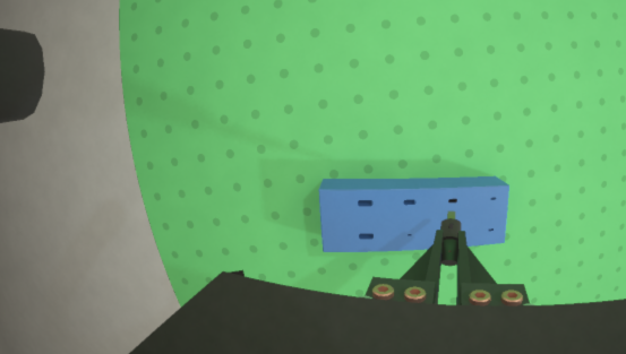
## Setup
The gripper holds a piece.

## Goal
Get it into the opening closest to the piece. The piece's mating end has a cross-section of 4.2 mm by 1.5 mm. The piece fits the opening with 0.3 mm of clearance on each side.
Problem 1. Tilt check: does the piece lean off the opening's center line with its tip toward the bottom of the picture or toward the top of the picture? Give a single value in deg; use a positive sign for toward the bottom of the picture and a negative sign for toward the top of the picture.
-1.1
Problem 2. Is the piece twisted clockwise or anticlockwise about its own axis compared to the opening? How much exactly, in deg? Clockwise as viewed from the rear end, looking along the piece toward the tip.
Hard to tell from this view: somewhere between 17.0 deg clockwise and 20.0 deg anticlockwise. I'd look again from closer, or from another side.
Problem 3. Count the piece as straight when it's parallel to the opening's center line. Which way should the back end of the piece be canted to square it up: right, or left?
It should be canted right.
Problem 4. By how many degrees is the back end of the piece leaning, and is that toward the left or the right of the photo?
15.4°, toward the left.
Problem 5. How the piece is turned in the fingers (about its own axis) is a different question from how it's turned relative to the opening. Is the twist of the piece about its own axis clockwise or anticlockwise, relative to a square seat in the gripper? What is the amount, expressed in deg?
Unclear from this view: probably between 17.0 deg clockwise and 20.0 deg anticlockwise. I'd look again from closer, or from another side.
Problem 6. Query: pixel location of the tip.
(451, 212)
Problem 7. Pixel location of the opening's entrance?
(452, 200)
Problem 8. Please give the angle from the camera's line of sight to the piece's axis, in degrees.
21.3 deg
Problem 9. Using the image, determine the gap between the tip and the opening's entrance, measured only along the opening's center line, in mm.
16.3 mm
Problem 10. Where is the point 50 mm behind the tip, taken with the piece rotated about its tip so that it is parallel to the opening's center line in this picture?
(485, 256)
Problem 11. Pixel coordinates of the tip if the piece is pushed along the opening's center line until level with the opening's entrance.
(444, 202)
